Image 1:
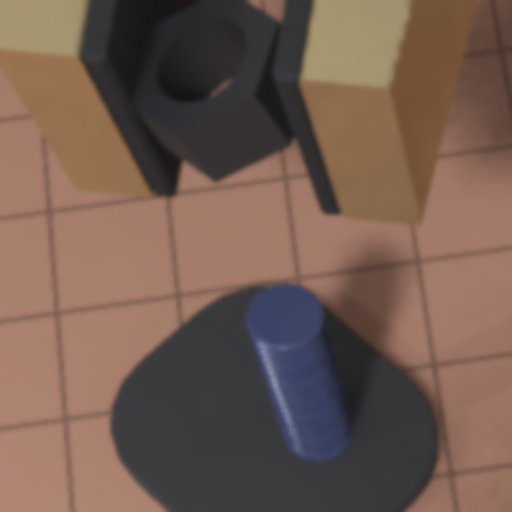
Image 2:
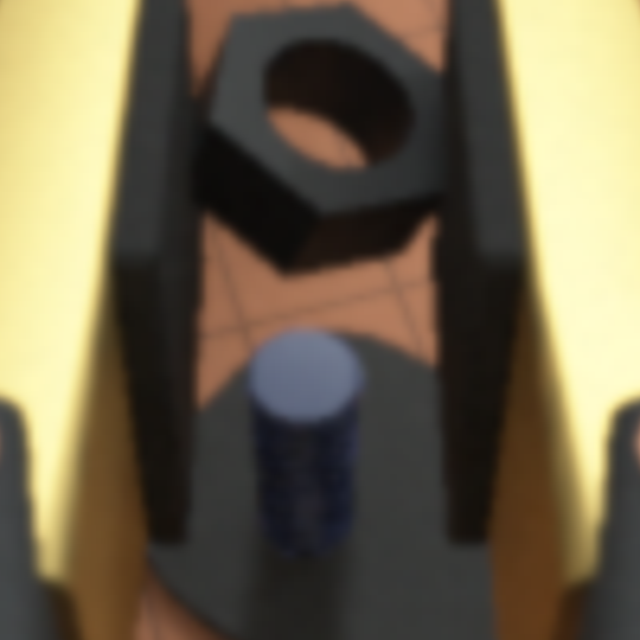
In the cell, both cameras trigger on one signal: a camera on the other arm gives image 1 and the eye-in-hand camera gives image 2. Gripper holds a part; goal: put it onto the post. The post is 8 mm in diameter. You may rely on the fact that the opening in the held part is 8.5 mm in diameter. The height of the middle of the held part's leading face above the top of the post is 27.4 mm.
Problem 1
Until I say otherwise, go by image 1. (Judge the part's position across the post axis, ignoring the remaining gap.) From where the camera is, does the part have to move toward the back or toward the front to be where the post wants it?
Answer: front

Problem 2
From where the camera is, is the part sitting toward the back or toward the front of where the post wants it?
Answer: back

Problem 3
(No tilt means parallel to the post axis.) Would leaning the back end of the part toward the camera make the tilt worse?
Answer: No

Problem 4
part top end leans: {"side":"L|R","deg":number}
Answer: {"side":"L","deg":17}
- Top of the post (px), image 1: (284, 314)
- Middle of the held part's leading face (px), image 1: (241, 113)
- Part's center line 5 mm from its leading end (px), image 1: (212, 74)
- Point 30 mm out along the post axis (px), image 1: (228, 119)
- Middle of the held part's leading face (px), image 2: (298, 174)
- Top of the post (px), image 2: (303, 373)
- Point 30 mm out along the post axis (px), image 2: (300, 105)
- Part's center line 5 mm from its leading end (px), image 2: (327, 121)
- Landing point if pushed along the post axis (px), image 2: (301, 409)
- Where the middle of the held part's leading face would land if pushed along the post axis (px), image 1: (290, 290)
